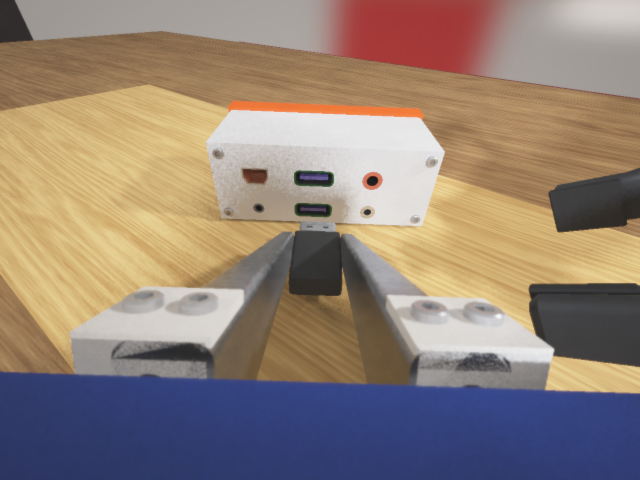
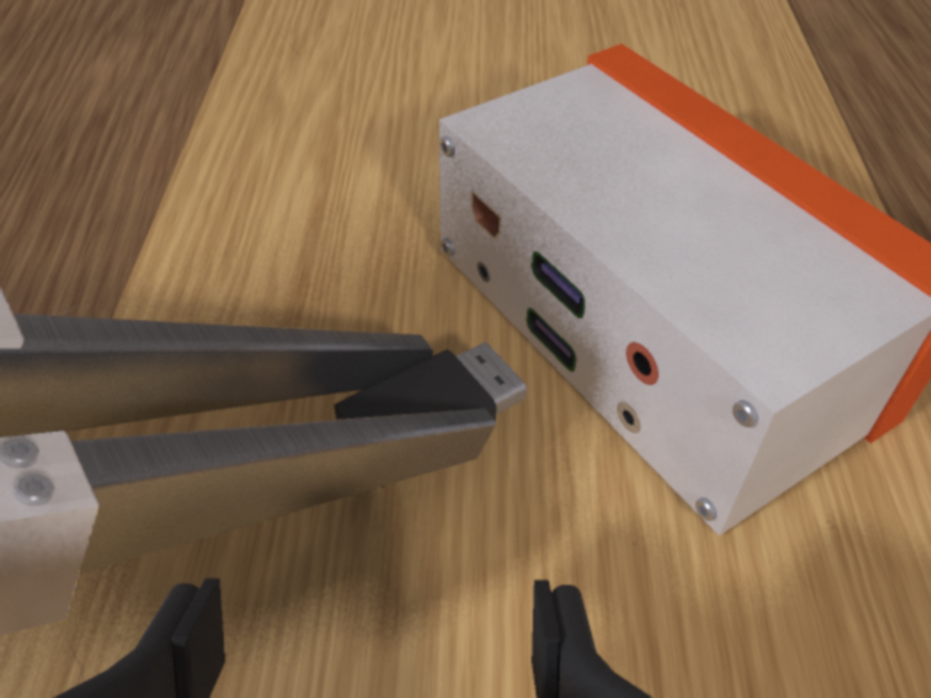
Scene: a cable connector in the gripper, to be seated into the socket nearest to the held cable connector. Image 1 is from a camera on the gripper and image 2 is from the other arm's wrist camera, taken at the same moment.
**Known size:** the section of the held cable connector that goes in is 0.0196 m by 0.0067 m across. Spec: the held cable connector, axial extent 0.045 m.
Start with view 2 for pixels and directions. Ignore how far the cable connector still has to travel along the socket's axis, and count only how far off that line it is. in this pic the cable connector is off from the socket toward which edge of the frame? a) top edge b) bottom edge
b
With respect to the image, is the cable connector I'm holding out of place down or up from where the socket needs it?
down
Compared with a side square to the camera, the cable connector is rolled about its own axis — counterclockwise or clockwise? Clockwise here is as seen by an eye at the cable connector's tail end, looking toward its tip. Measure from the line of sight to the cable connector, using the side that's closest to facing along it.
Counterclockwise
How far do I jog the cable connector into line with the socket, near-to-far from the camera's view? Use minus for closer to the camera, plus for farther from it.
+3 mm
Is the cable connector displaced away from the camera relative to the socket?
No
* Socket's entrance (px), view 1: (313, 210)
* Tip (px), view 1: (317, 226)
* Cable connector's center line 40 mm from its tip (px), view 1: (315, 278)
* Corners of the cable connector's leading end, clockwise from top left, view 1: (300, 220), (335, 222), (334, 231), (300, 230)
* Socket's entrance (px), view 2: (550, 339)
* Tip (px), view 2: (505, 369)
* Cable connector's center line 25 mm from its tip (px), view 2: (426, 410)
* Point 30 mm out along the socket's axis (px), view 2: (461, 384)
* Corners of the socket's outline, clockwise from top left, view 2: (529, 308), (574, 353), (572, 371), (528, 326)
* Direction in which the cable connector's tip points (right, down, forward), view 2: [0.83, -0.41, 0.38]
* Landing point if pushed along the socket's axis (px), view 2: (558, 342)
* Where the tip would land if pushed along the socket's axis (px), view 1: (318, 208)
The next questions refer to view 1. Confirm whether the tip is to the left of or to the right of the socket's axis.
Right
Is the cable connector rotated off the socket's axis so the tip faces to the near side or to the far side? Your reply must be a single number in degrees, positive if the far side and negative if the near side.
0.2
